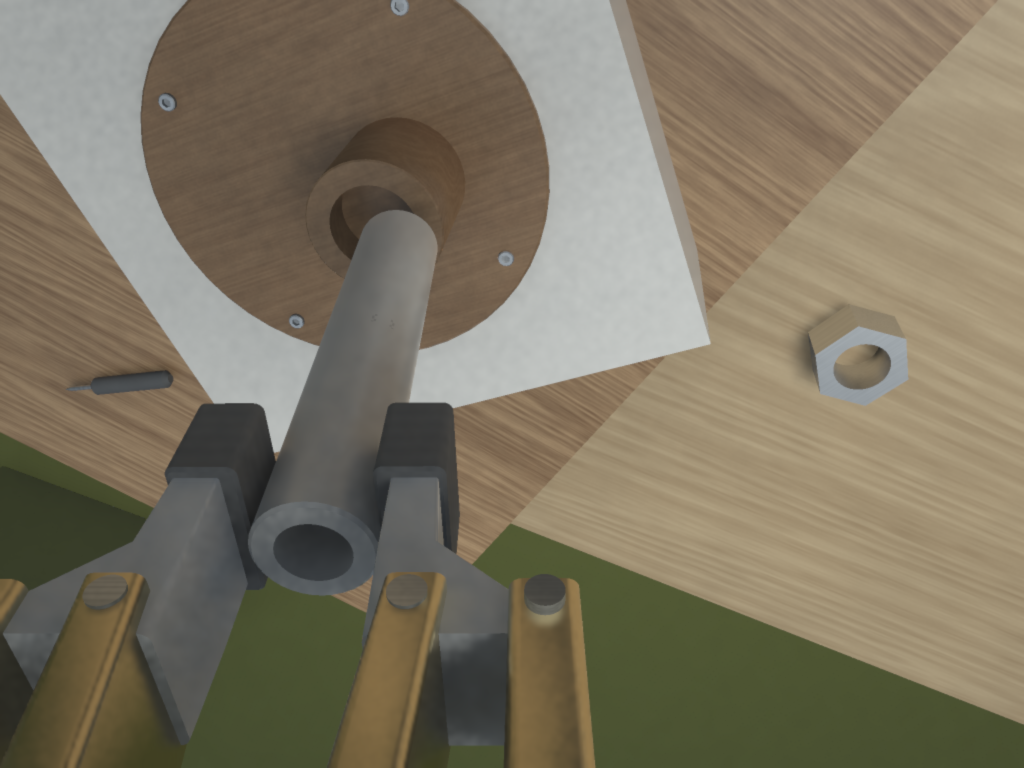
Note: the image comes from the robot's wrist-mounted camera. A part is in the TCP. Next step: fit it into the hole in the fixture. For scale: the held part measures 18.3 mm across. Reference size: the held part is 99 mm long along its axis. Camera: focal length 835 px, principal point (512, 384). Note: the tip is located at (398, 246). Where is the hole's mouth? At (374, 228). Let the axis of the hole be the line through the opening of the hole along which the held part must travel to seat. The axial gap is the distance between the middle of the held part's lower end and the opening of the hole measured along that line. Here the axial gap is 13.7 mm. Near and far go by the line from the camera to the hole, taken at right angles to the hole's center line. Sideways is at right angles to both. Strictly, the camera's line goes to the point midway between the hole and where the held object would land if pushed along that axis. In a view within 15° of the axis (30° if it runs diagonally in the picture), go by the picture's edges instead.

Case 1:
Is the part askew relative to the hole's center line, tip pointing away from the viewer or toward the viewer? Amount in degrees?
4 degrees away

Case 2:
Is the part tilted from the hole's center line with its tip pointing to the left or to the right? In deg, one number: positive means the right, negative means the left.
-5

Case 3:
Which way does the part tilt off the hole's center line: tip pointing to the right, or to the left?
Left

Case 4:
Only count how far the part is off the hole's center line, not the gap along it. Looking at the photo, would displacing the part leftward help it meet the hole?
Yes

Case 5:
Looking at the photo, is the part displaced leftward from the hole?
No

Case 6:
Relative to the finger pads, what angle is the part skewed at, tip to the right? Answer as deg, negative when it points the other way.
0

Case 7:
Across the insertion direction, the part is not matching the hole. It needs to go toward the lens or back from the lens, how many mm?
Back from the lens, 7.0 mm.

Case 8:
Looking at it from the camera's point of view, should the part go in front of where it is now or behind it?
behind

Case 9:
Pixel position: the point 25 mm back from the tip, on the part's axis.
(384, 296)

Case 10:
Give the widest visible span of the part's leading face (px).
78

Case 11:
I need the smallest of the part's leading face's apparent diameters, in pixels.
69

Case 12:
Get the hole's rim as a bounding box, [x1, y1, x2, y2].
[329, 185, 418, 269]

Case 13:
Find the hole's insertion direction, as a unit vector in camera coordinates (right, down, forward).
[0.12, -0.57, 0.81]

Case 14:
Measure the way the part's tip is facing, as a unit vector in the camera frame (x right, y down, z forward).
[0.01, -0.57, 0.82]

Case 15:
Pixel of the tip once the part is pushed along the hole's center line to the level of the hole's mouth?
(411, 222)
